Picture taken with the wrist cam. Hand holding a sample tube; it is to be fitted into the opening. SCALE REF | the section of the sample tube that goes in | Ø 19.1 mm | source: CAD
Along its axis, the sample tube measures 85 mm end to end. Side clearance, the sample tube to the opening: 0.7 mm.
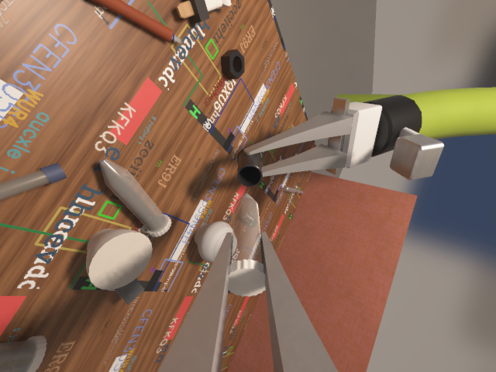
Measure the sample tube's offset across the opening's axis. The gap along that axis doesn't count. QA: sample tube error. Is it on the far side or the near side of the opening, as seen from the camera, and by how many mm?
Far side, 9.5 mm
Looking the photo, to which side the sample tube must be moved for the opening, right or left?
Right
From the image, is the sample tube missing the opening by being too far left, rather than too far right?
Yes
